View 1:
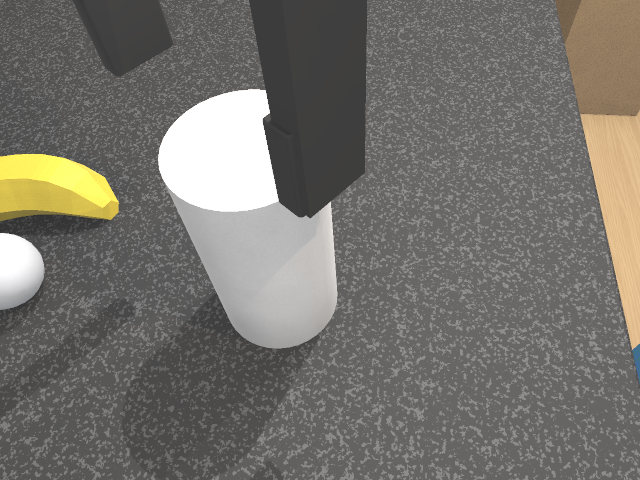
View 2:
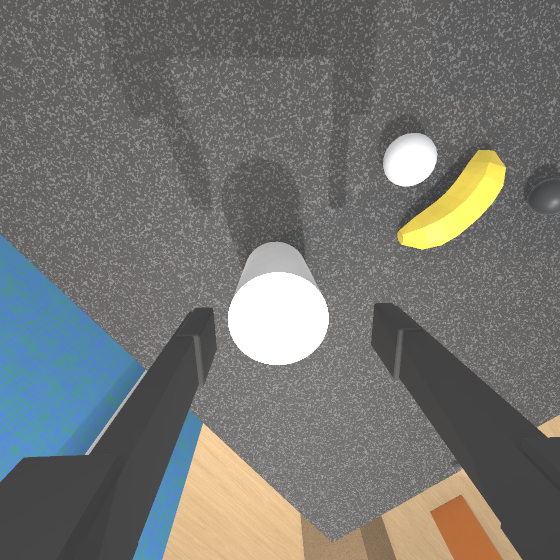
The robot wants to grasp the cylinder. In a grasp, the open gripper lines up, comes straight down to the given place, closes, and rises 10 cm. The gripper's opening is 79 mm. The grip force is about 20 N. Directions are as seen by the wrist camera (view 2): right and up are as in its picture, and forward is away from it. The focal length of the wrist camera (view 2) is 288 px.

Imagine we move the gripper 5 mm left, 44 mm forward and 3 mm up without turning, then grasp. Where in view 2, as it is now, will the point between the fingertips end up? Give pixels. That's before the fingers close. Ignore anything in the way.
(283, 311)

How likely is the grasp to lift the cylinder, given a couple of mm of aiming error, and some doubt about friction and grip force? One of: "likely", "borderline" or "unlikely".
likely

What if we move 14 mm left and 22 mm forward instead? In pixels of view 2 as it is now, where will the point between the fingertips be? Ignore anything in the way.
(268, 320)

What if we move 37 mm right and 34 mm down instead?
(368, 395)

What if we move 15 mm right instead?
(325, 327)
